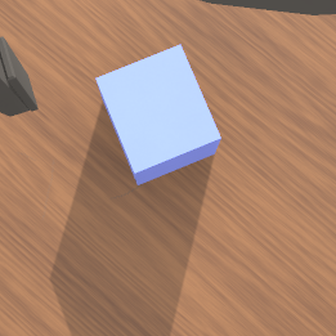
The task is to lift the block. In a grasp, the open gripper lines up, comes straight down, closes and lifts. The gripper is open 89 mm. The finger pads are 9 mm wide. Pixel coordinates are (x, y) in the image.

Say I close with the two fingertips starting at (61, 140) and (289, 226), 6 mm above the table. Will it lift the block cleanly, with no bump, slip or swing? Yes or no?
No
